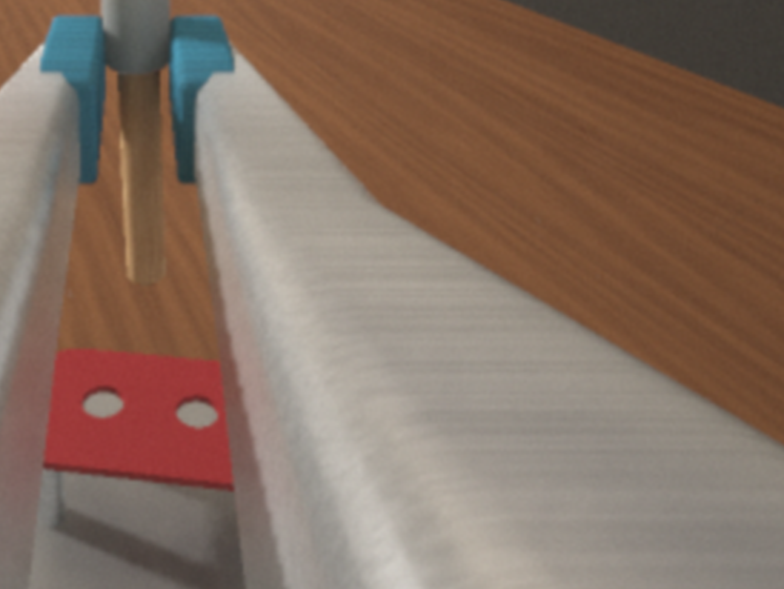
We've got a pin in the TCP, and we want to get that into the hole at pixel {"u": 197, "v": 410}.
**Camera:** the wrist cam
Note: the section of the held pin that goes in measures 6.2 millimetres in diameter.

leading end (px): [146, 278]
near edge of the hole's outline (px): [197, 427]
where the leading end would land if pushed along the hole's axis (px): [145, 418]
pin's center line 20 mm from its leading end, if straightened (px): [147, 166]

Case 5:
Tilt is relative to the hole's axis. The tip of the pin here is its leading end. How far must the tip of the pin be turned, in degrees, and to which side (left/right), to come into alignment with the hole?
2 degrees, left

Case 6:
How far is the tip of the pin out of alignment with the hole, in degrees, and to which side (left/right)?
2 degrees, right

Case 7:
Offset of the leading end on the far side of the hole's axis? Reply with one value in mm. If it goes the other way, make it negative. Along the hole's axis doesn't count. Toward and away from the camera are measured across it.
-2.2

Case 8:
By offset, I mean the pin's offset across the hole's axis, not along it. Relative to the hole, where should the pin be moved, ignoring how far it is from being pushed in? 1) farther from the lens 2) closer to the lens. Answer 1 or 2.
1

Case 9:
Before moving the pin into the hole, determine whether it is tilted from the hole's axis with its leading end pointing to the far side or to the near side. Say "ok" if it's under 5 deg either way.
ok

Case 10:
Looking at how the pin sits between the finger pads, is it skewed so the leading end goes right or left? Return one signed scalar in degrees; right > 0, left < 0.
+2

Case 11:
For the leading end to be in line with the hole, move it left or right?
right
